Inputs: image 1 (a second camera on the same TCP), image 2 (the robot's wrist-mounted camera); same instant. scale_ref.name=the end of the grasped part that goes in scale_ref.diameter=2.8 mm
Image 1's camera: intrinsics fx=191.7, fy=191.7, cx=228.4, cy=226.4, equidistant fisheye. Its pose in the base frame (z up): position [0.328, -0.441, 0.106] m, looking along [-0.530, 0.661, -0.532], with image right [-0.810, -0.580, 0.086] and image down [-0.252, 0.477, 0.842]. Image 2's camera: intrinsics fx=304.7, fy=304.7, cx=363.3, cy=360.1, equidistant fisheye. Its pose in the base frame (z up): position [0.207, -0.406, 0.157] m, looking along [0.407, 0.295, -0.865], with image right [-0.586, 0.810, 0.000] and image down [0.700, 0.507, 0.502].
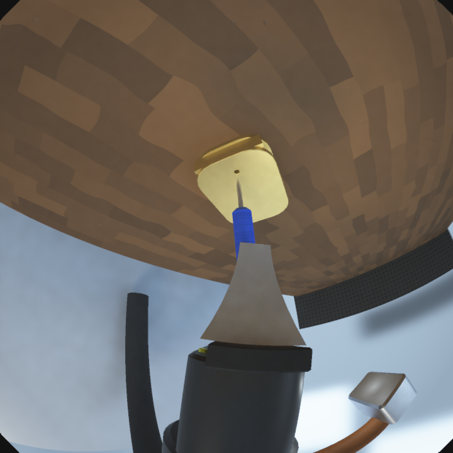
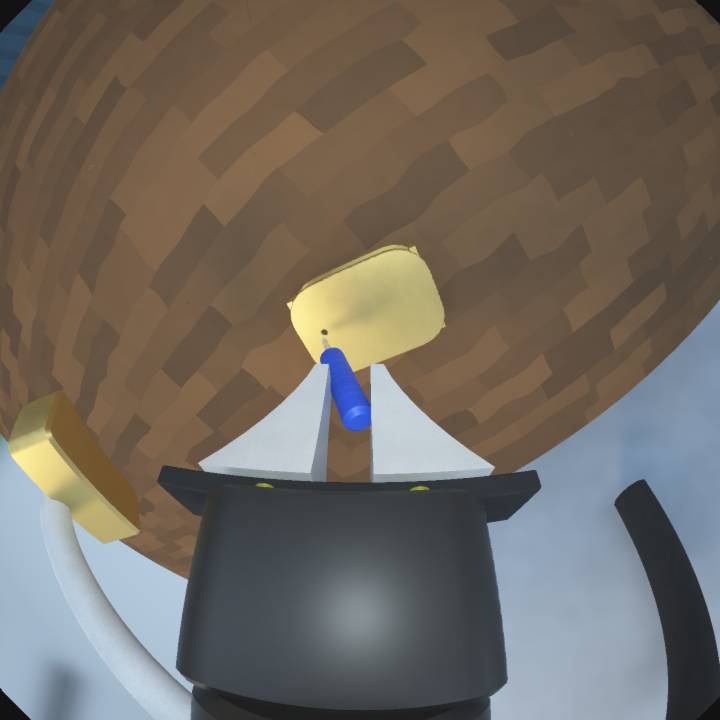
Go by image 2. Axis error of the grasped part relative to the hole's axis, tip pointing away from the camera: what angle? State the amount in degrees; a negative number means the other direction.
5
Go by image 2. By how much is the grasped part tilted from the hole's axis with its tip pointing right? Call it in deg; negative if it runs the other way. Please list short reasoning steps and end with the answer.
Tip at (323, 337)
50 mm back along its center line: (348, 396)
If it were straight, that would be at (306, 400)
The difference has a component of 39.7 px right
At about 2.84 px/mm, that's 39.7 / 2.84 = 14.0 mm
Its rear end leans asin(14.0 / 50) = 16° that way, so its tip points left
Answer: -16
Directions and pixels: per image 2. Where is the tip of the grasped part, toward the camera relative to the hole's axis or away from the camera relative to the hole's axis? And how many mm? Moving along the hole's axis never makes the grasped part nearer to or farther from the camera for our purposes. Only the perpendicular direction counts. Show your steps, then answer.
Image 2: tip at (323, 337), hole at (324, 332)
Image 1: tip at (237, 178), hole at (236, 172)
Let g be the gap along the axis, d the offset away from image 2's camera, and s the offset to the right in image 2
s ≈ 0.0 mm
In image 2 it looks 2.5 mm out along the axis: 0.44 g + 0.9 d = 2.5
In image 1 it looks 3.6 mm out along the axis: 0.67 g - 0.32 d + 0.67 s = 3.6
Solving: g = 5.4 mm, d = 0.1 mm
Answer: 0.1 mm away
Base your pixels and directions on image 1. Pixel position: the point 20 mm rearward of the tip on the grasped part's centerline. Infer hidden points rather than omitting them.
(241, 209)
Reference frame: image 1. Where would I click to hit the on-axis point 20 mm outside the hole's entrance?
(240, 196)
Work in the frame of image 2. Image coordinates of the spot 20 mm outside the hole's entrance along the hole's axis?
(319, 351)
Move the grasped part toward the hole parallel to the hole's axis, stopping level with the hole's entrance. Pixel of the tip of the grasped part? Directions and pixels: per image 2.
(324, 333)
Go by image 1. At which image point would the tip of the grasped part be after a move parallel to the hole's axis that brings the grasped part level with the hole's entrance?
(236, 172)
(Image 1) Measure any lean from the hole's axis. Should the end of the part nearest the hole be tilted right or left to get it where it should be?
left
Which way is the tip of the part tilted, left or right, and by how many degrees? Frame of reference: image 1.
Right, 2 degrees
